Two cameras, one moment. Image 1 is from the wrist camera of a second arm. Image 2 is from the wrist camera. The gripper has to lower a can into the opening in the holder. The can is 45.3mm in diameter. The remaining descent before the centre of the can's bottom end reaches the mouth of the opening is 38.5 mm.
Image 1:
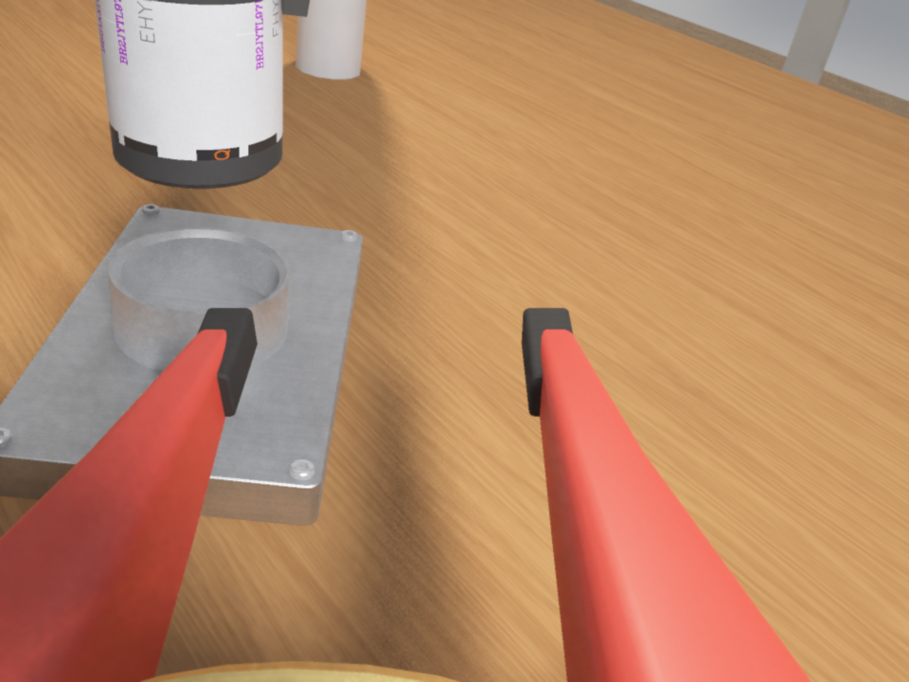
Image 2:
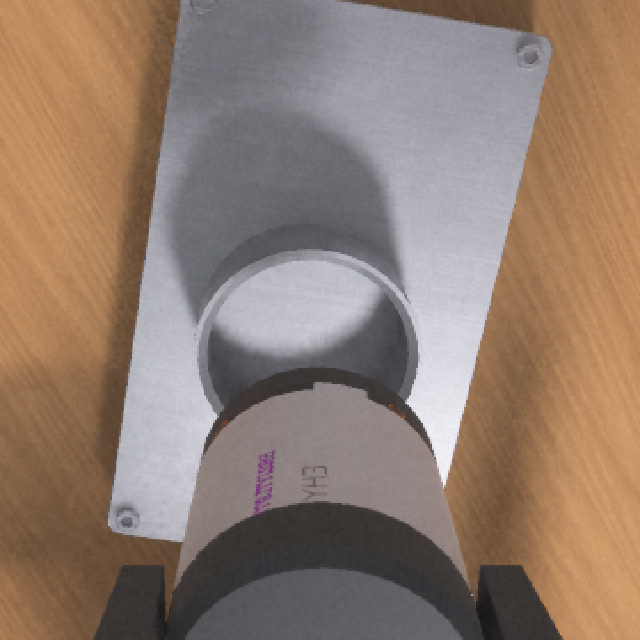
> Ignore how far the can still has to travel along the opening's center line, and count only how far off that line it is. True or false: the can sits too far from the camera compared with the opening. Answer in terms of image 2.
True

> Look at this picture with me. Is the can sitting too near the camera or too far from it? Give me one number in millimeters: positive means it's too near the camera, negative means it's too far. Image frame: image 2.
-6 mm

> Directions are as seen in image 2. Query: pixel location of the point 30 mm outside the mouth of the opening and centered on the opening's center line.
(314, 421)

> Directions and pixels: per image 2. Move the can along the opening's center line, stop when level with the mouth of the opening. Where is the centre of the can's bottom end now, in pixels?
(308, 383)

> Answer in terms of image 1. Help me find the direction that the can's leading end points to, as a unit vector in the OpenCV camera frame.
[-0.11, 0.83, 0.55]

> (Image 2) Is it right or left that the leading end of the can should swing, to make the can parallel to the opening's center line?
Left

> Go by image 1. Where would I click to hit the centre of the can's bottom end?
(200, 157)

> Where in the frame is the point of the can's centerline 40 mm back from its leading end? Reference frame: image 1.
(191, 9)

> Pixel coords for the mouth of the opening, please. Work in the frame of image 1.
(202, 267)

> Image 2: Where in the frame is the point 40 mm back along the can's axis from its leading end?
(321, 609)

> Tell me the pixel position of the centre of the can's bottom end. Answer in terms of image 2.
(317, 470)

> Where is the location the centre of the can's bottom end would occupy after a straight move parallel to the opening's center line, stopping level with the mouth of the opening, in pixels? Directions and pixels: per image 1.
(201, 277)

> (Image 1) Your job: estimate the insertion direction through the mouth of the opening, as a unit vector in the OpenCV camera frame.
[-0.15, 0.83, 0.54]

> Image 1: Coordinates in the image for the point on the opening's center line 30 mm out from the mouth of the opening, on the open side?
(201, 177)

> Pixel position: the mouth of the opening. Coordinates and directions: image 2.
(308, 359)
